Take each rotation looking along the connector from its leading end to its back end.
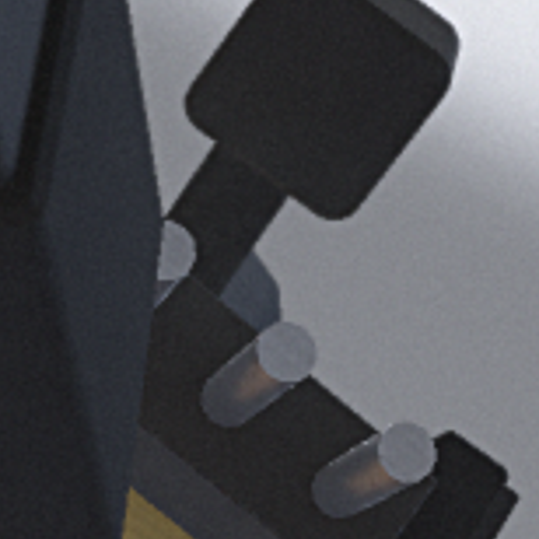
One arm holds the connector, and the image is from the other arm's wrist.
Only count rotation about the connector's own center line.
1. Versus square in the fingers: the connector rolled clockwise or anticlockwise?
Clockwise
